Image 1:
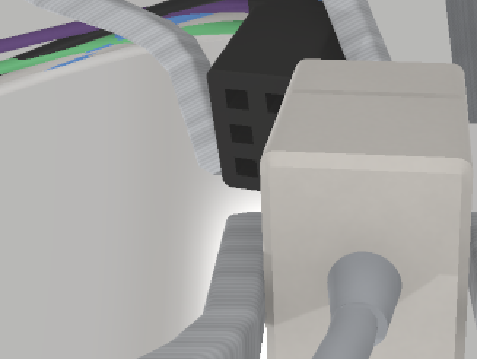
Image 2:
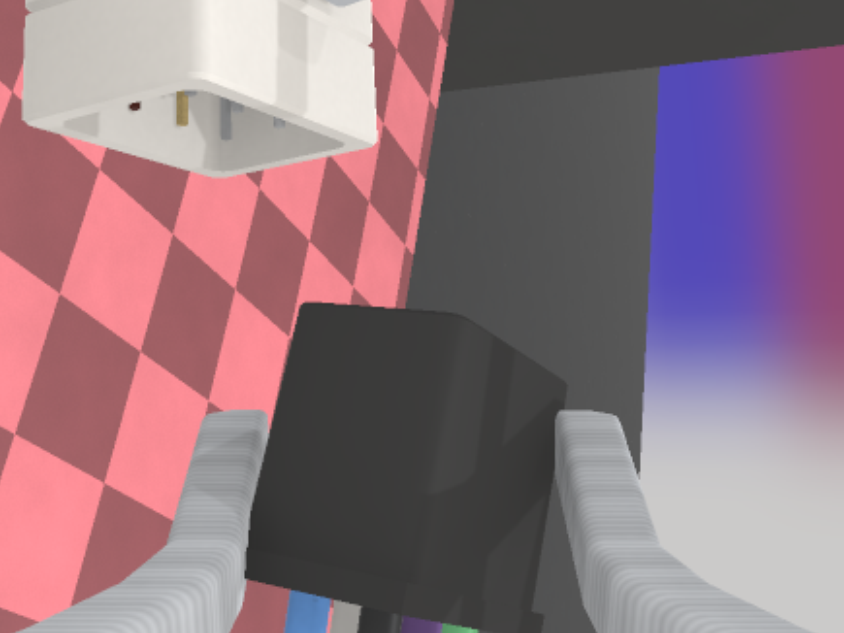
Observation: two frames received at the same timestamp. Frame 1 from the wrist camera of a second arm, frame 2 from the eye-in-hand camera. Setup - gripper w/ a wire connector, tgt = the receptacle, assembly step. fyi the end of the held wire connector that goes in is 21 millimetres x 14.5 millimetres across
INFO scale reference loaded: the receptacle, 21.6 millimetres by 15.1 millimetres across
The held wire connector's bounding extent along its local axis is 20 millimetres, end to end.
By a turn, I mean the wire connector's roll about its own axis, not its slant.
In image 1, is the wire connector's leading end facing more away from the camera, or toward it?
Toward
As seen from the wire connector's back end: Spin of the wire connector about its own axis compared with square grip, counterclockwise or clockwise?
Counterclockwise
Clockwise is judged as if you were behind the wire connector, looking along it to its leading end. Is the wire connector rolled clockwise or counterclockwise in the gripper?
Counterclockwise
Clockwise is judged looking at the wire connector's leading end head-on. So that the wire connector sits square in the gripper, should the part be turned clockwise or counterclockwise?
Counterclockwise
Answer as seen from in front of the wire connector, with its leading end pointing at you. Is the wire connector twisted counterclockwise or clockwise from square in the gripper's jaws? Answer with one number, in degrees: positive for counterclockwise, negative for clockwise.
-29.8
